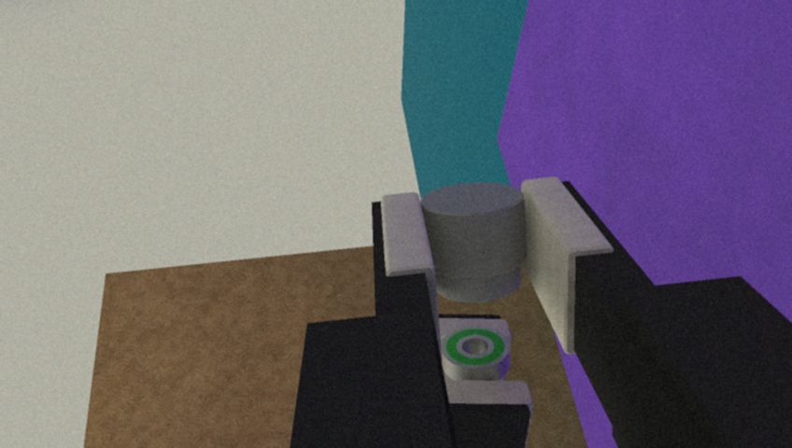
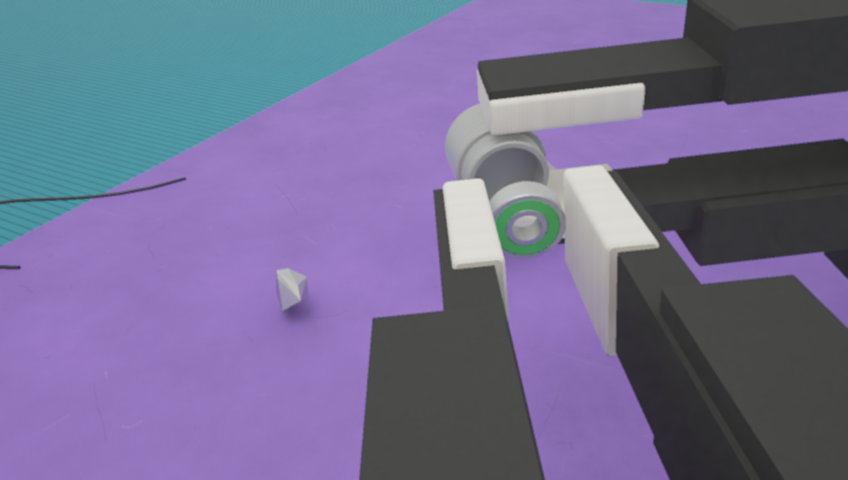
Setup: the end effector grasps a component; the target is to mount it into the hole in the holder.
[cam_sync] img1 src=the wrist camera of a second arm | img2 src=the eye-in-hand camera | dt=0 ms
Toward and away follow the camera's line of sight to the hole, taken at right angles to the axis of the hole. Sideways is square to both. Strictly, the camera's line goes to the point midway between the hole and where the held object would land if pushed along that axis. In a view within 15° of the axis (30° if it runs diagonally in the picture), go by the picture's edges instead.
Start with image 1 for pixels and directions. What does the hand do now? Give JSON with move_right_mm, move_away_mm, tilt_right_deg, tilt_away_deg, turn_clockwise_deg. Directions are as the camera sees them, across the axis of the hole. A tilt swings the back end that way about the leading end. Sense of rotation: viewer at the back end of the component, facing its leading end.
{"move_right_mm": 1.6, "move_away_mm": -1.5, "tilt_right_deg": 1, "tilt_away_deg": -7, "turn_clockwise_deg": 0}
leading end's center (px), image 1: [475, 346]
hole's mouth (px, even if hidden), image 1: [476, 283]
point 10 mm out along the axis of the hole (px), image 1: [479, 317]
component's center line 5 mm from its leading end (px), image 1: [475, 360]
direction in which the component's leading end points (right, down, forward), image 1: [-0.09, -0.89, -0.45]
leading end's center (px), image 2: [523, 214]
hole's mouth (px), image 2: [508, 180]
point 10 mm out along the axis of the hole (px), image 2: [518, 199]
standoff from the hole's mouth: 2.0 cm
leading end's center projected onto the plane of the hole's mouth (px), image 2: [502, 176]
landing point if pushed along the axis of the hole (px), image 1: [470, 281]
